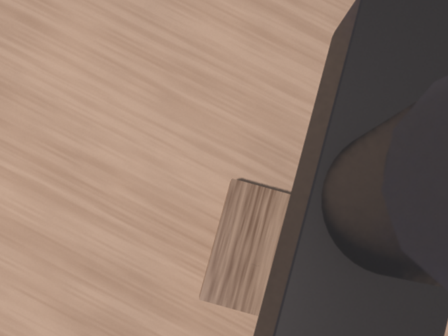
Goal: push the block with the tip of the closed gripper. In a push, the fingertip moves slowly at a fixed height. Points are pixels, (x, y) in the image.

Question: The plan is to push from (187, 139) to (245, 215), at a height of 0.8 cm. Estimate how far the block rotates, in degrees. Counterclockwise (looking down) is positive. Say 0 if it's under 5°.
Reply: -19
